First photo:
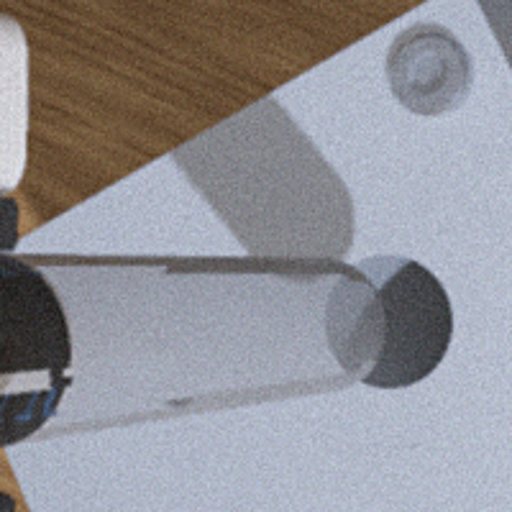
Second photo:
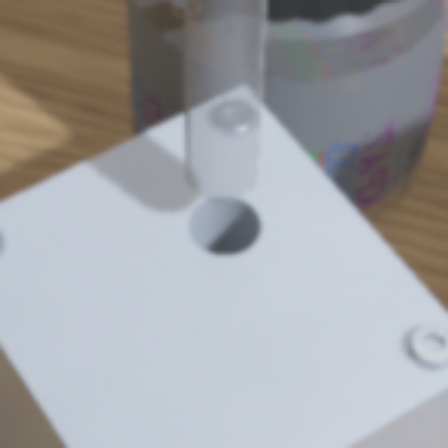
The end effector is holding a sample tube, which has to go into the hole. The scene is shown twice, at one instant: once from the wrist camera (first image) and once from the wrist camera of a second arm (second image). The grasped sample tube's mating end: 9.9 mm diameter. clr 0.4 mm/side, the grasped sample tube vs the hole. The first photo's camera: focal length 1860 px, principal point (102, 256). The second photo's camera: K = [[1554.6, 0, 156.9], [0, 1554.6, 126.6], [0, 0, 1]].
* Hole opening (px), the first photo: (387, 321)
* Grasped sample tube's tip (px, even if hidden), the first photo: (326, 324)
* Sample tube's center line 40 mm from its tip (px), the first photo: (62, 344)
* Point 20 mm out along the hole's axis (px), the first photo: (292, 329)
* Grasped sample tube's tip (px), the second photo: (221, 176)
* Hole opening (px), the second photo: (224, 225)
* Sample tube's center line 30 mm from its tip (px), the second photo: (224, 27)
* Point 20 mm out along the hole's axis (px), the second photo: (227, 137)
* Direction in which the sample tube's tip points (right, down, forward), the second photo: [0.02, 0.64, 0.77]
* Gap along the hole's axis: 12 mm
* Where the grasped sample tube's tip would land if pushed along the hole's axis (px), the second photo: (219, 225)
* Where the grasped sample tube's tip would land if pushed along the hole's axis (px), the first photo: (379, 320)
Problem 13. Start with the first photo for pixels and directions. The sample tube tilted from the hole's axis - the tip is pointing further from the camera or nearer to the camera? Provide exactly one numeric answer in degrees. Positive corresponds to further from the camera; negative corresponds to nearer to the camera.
0
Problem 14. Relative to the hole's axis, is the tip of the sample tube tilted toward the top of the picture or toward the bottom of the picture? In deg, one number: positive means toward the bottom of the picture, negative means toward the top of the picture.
0
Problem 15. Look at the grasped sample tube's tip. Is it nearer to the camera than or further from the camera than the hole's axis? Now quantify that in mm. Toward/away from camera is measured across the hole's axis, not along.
Further, 1 mm
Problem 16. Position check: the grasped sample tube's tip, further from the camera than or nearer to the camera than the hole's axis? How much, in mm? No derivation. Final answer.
Further, 1 mm
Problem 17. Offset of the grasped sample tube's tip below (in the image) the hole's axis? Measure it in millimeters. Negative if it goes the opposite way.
0
